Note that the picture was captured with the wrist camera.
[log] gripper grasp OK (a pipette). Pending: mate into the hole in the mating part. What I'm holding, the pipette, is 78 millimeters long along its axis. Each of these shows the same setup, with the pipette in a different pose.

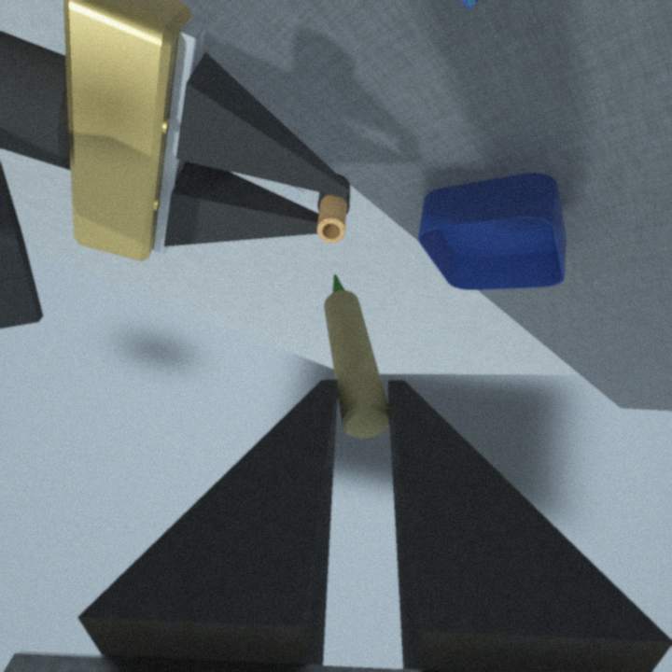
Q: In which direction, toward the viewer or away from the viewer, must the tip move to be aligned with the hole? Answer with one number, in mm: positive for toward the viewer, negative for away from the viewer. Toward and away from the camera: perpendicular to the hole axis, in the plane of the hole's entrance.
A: 5
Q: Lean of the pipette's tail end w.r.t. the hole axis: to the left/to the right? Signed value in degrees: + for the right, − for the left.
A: 8.2
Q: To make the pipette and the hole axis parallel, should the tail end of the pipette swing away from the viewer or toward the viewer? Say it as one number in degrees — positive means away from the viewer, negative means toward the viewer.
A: 8.4
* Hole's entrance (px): (331, 231)

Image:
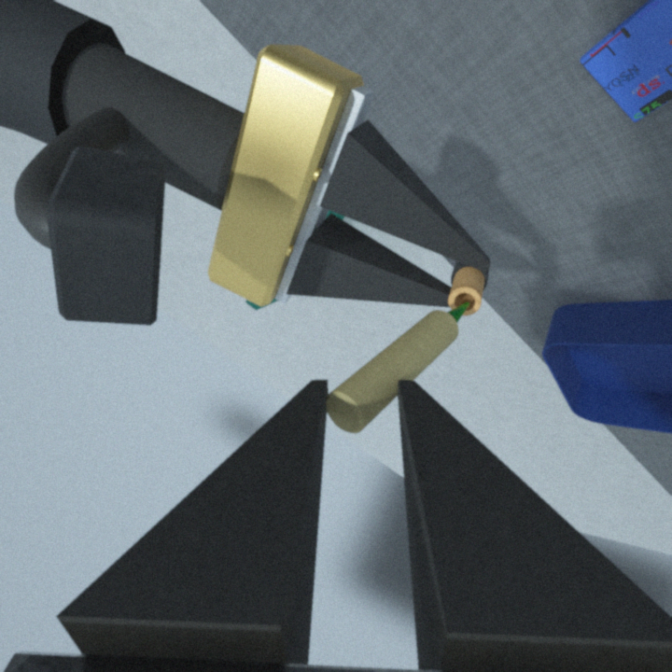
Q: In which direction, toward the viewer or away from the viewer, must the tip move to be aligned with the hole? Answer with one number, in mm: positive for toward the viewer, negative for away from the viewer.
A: -1
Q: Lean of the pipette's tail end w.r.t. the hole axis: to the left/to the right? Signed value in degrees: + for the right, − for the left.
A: -19.8
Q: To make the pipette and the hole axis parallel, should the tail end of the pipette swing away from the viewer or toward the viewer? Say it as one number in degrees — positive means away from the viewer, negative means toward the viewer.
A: -1.6
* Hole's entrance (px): (464, 302)

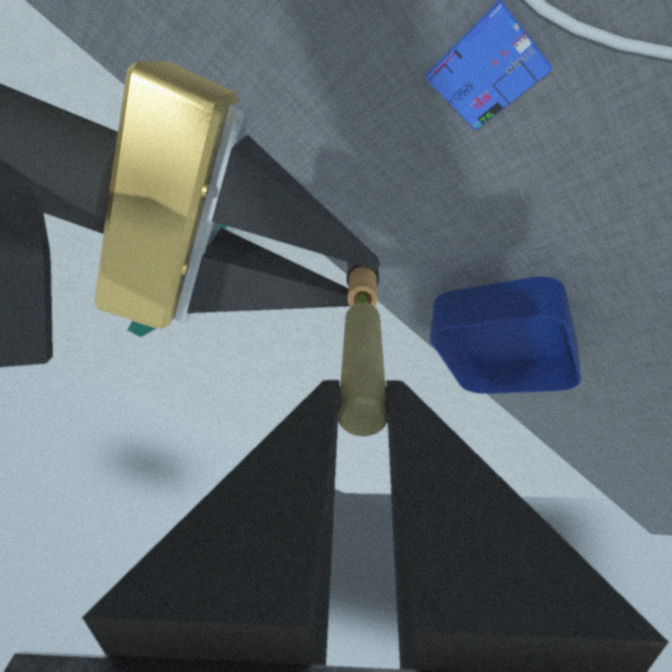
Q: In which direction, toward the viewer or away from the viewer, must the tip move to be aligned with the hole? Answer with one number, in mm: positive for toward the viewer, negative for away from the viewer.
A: -3
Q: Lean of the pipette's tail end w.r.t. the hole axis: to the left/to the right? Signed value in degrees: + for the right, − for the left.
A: 0.0
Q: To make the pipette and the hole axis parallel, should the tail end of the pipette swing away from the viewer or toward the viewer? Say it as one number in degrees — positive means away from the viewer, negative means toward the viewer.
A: 0.0
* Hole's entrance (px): (362, 299)
